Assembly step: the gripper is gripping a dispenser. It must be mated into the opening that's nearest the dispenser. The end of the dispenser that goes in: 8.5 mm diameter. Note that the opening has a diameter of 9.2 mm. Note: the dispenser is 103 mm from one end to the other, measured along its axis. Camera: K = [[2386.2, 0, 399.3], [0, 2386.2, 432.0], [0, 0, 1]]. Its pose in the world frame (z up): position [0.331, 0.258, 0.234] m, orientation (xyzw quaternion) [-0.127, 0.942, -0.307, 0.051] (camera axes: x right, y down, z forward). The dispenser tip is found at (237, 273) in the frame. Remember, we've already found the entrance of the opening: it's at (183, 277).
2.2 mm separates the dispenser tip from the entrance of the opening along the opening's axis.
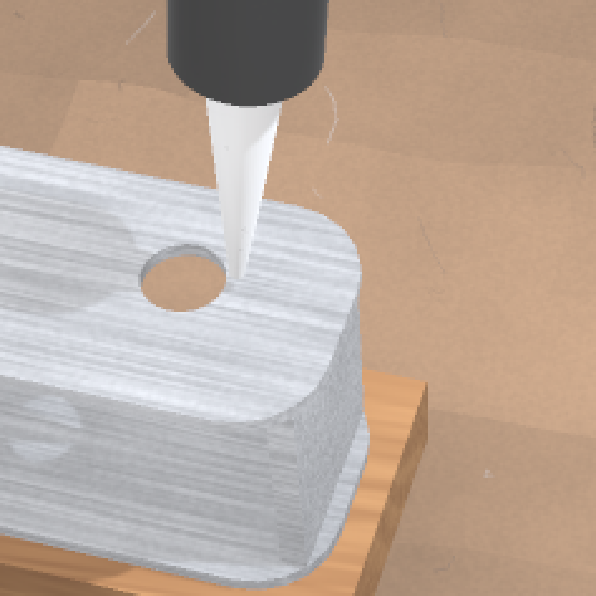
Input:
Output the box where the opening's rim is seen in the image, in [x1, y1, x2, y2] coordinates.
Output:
[139, 244, 226, 311]
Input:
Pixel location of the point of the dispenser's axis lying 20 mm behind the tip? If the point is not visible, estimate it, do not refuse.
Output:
(242, 132)
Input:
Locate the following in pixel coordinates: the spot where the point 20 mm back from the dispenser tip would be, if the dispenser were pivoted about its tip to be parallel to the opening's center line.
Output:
(222, 139)
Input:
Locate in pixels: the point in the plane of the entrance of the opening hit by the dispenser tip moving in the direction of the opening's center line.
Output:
(238, 286)
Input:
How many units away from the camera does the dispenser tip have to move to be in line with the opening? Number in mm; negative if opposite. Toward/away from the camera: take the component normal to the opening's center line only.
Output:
+2
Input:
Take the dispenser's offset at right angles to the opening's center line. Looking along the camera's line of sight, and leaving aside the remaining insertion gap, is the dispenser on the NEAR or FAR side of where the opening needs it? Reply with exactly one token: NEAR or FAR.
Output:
NEAR
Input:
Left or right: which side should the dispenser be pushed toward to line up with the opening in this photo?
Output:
left
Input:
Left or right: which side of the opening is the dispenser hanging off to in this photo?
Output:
right
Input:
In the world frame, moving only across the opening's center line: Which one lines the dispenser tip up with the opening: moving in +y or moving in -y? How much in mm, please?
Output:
0 mm
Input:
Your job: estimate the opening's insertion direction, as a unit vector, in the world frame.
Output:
[0.00, 0.00, -1.00]
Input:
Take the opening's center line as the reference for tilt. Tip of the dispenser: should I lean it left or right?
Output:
Right.
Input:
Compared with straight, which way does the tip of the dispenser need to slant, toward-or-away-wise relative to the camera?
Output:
Away from the camera
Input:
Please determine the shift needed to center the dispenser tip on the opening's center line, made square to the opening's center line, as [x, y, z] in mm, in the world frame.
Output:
[6.0, 0.3, 0.0]
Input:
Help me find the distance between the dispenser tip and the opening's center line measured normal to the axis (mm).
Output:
6
